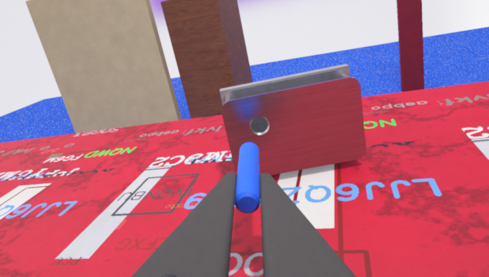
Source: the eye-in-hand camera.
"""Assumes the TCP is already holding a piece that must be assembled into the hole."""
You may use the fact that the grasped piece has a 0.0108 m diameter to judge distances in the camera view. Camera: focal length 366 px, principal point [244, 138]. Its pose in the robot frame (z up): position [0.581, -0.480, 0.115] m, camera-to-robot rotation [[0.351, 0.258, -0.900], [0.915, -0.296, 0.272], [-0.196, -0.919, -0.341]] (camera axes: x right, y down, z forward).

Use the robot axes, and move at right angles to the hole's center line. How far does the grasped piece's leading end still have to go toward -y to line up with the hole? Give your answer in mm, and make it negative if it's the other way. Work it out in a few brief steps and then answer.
Move to the right ≈ 7.3 mm, along [0.35, 0.93, -0.11]
Move further from the camera ≈ -2.6 mm, along [-0.04, -0.10, -0.99]
y: 7.3 × 0.93 + -2.6 × -0.1 = 7.0 mm
Answer: -7.0

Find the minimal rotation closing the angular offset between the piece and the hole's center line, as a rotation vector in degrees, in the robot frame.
[-1, -2, 2]

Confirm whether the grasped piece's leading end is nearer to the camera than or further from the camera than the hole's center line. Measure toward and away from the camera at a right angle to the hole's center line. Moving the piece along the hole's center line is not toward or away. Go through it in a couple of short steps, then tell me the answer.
Tip at [249, 150], hole at [259, 125]
Gap along the axis ≈ 33.9 mm
Pushed straight in, it lands at [248, 130]
Its miss has a component of 3.8 px further from the camera
Scale that way ≈ 1.48 px/mm
Offset = 3.8 / 1.48 = 2.6 mm
Answer: Further

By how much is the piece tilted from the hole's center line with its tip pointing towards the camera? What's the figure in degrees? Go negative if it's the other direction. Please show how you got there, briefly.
Tip at [249, 150]
50 mm back along its center line: [247, 198]
If it were straight, that would be at [251, 194]
The difference has a component of 4.1 px further from the camera
At about 2.06 px/mm, that's 4.1 / 2.06 = 2.0 mm
Its rear end leans asin(2.0 / 50) = 2° that way, so its tip points nearer to the camera
Answer: 2

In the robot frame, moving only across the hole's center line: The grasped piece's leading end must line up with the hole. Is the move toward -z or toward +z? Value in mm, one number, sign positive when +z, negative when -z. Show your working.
Move to the right ≈ 7.3 mm, along [0.35, 0.93, -0.11]
Move further from the camera ≈ -2.6 mm, along [-0.04, -0.10, -0.99]
z: 7.3 × -0.11 + -2.6 × -0.99 = 1.8 mm
Answer: 1.8

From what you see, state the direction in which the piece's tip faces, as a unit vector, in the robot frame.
[-0.92, 0.39, 0.04]

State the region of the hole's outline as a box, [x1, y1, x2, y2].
[250, 117, 268, 133]

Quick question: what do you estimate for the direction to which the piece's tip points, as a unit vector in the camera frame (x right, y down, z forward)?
[0.03, -0.39, 0.92]

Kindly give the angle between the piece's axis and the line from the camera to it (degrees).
25
